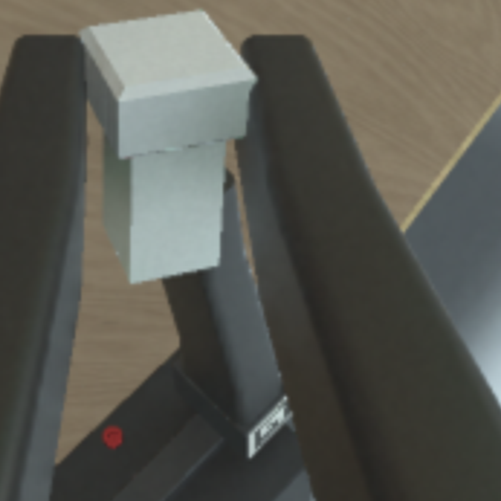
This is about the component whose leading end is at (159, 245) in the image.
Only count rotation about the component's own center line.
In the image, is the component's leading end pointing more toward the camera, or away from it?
away
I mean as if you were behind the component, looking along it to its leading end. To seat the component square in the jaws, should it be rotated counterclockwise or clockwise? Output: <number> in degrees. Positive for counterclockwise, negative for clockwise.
-17
